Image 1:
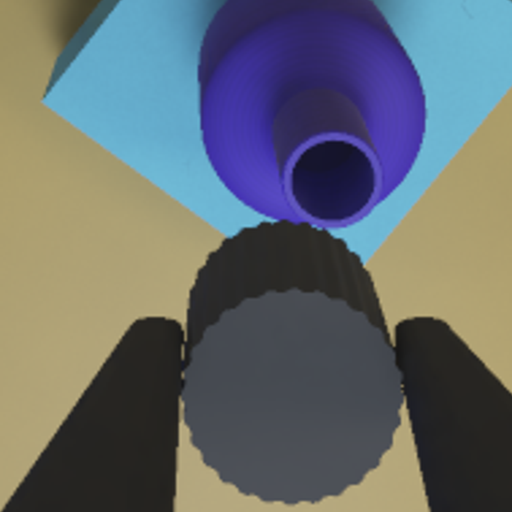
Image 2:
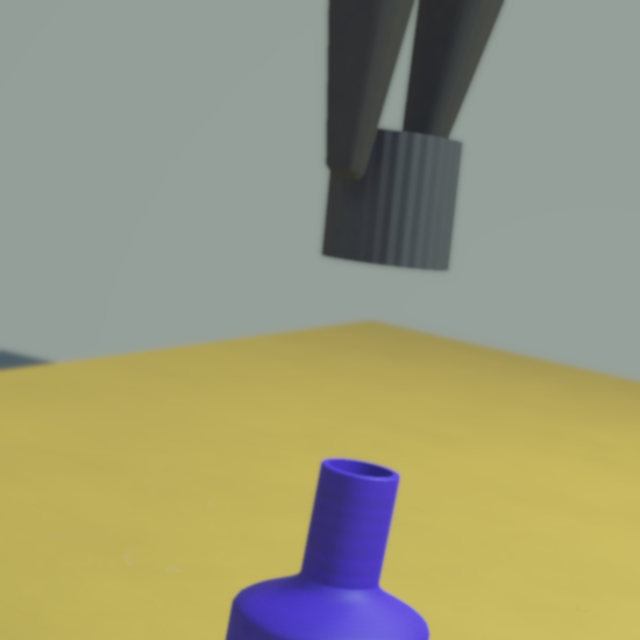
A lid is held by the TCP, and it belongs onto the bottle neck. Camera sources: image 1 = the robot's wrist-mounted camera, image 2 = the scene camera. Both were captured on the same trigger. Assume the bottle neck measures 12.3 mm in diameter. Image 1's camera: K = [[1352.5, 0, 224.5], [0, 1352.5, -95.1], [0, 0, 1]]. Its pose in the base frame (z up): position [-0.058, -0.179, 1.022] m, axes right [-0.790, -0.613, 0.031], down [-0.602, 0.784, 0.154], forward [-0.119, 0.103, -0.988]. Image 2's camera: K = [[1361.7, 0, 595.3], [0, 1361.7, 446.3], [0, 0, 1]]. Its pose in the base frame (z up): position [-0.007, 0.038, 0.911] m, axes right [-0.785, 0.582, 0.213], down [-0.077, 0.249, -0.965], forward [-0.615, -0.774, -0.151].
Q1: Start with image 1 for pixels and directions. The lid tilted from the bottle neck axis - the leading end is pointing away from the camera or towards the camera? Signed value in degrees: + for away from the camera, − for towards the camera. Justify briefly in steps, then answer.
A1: Leading end at [283, 313]
10 mm back along its center line: [287, 355]
If it were straight, that would be at [291, 364]
The difference has a component of 8.9 px towards the camera
At about 10.6 px/mm, that's 8.9 / 10.6 = 0.8 mm
Its back end leans asin(0.8 / 10) = 5° that way, so its leading end points away from the camera
=> 5

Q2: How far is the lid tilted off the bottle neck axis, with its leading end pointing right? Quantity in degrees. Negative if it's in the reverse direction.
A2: 1

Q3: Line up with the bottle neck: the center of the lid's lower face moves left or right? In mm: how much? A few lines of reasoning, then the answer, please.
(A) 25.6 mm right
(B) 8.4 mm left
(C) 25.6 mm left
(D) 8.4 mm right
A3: Leading end at [283, 313], bottle neck at [333, 180]
Gap along the axis ≈ 32.1 mm
Pushed straight on, it lands at [263, 191]
Its miss has a component of 70.4 px left
Scale that way ≈ 8.41 px/mm
Offset = 70.4 / 8.41 = 8.4 mm
=> D
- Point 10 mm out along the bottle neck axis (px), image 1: [342, 212]
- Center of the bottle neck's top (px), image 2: [361, 468]
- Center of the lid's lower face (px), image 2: [385, 262]
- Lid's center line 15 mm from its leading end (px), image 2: [396, 157]
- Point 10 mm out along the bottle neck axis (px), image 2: [373, 405]
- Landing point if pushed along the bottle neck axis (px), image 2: [344, 476]

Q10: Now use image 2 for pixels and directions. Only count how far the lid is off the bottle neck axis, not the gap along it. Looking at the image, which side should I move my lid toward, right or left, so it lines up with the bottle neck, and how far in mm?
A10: Right, 2.2 mm
